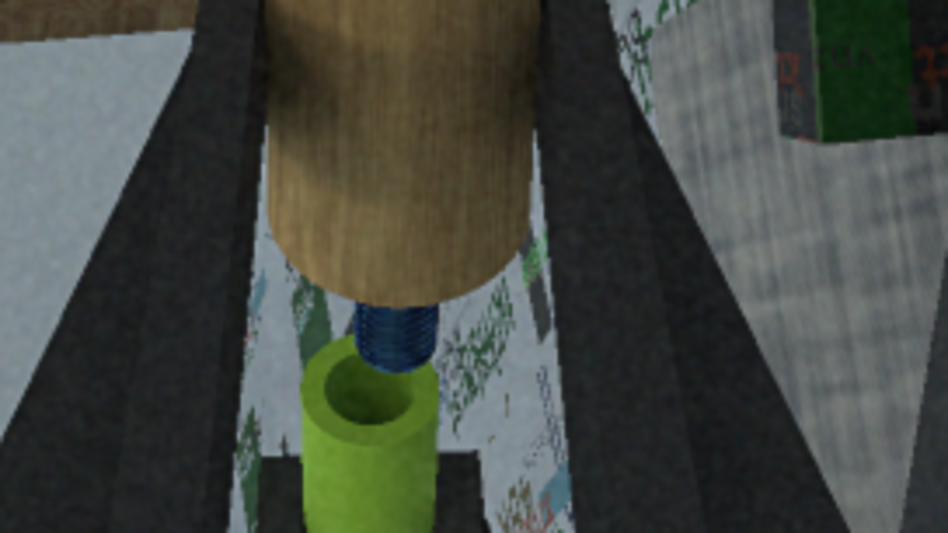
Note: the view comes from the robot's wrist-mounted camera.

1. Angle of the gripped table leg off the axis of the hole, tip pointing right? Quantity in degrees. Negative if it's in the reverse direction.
0
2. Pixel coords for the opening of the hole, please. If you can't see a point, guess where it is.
[369, 388]
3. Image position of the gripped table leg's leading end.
[396, 342]
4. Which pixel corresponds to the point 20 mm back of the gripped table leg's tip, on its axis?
[398, 201]
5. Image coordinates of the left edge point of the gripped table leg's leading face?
[355, 341]
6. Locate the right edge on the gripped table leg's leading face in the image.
[436, 342]
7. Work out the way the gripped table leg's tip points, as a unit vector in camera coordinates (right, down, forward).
[0.02, 0.71, 0.70]
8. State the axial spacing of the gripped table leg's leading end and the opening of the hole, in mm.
6 mm
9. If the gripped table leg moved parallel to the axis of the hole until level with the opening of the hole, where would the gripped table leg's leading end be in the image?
[395, 381]
